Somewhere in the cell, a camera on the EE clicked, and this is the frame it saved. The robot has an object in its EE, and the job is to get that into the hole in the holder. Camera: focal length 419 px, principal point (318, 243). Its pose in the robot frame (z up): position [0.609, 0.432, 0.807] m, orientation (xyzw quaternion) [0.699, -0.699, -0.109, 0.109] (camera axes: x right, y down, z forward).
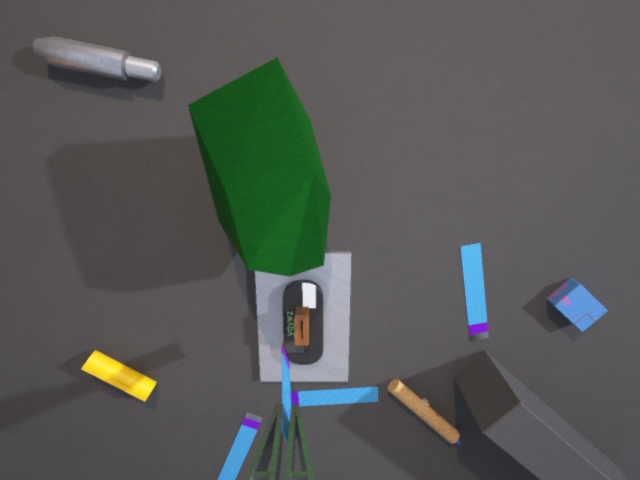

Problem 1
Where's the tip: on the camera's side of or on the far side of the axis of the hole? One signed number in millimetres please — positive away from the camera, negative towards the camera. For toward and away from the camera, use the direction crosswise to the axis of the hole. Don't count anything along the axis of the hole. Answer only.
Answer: -0.4
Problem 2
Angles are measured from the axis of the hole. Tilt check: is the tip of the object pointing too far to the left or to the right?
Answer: left
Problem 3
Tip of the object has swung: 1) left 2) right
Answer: 1
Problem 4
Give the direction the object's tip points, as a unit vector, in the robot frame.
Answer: [0.01, 0.08, -1.00]
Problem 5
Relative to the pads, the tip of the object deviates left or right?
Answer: Left
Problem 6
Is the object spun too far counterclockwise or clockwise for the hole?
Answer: Counterclockwise
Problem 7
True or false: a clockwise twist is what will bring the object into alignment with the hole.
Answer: True
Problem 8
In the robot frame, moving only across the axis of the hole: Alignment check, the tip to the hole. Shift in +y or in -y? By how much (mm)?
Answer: -y, 6.6 mm
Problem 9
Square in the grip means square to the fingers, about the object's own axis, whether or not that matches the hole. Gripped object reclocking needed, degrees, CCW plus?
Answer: -17°
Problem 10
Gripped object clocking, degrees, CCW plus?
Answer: +17°
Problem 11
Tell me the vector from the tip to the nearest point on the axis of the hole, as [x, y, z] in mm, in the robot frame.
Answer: [-1.2, -6.6, 0.0]
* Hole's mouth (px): (301, 330)
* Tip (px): (285, 349)
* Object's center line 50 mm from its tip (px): (287, 429)
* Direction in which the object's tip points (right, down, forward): [-0.08, -0.31, 0.95]
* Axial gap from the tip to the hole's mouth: 19.4 mm
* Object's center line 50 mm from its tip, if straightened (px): (274, 428)
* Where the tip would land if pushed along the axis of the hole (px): (288, 328)
